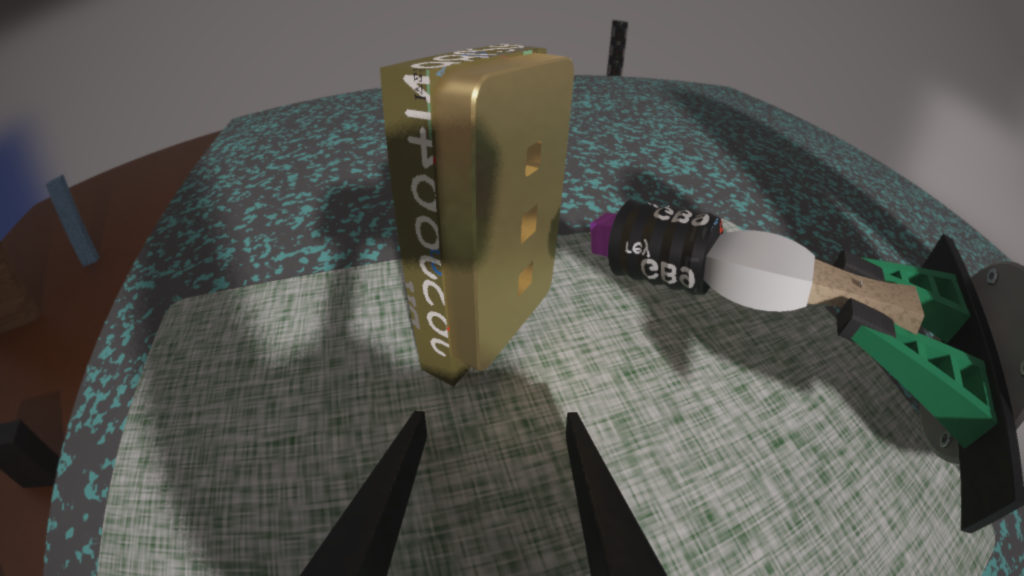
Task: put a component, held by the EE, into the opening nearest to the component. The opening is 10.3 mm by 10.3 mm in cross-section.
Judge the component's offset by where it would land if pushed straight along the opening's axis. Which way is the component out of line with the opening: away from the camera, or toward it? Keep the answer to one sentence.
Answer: It is out of line away from the camera.
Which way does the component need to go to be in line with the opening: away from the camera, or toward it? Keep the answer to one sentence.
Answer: It needs to go toward the camera.
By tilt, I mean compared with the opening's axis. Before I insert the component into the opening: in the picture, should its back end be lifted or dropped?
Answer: Dropped
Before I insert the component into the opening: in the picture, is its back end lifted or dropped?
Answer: Lifted
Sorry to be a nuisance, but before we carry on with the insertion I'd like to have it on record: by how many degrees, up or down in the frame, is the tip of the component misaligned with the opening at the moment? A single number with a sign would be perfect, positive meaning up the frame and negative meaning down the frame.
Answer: -7°
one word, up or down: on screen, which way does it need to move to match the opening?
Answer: down
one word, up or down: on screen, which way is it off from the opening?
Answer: up
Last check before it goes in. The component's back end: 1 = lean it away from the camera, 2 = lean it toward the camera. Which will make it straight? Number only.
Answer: 1
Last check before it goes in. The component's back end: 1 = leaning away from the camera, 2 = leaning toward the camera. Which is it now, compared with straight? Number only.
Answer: 2
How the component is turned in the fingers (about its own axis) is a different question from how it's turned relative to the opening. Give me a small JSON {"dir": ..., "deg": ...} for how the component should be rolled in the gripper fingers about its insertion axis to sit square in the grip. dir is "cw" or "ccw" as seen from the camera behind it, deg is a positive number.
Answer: {"dir": "ccw", "deg": 11}
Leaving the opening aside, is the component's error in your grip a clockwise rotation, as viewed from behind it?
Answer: Yes
